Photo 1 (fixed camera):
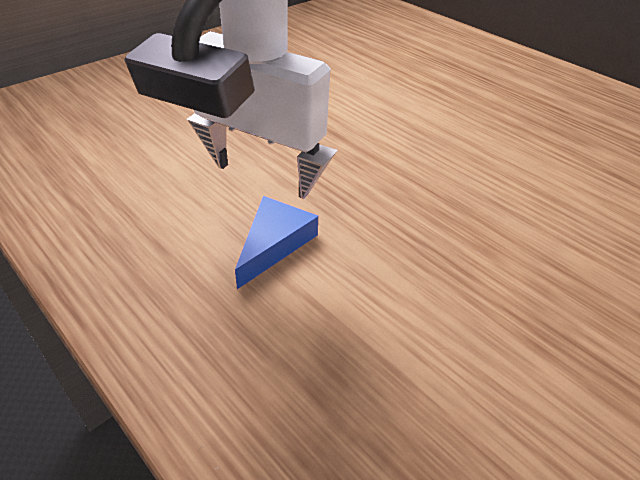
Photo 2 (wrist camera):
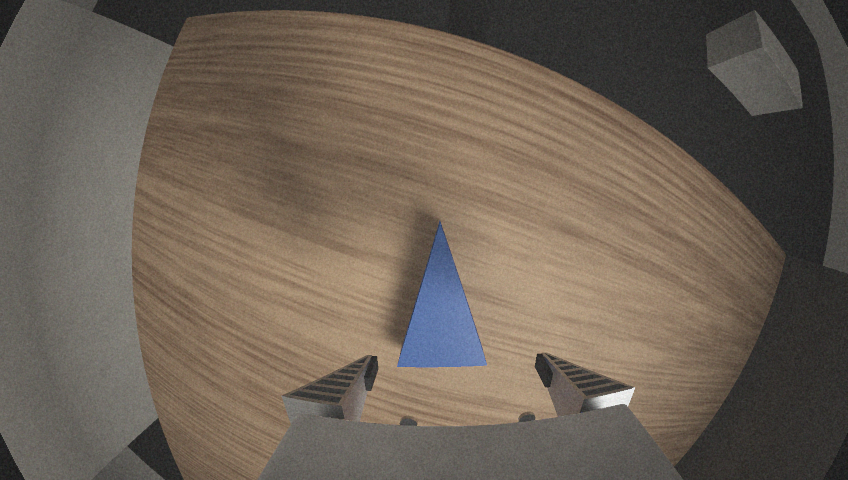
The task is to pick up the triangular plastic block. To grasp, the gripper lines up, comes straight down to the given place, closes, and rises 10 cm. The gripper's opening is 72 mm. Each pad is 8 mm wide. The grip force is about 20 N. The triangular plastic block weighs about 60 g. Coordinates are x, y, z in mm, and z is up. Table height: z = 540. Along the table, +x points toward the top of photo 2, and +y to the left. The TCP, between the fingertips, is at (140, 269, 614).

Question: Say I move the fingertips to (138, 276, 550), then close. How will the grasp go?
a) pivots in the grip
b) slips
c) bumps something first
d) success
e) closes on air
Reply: d

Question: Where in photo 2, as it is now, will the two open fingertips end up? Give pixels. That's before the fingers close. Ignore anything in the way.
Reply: (386, 311) and (495, 311)

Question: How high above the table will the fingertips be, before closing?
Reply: 10 mm

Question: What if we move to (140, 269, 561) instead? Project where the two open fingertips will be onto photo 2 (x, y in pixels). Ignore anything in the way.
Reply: (394, 316) and (510, 315)

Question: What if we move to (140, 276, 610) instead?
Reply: (364, 357) and (518, 357)

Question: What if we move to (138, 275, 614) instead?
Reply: (364, 364) and (521, 364)

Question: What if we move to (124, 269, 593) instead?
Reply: (387, 365) and (520, 364)

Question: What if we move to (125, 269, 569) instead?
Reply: (393, 343) and (510, 342)

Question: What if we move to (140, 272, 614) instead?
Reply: (370, 361) and (527, 360)

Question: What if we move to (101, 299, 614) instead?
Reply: (328, 415) and (464, 423)
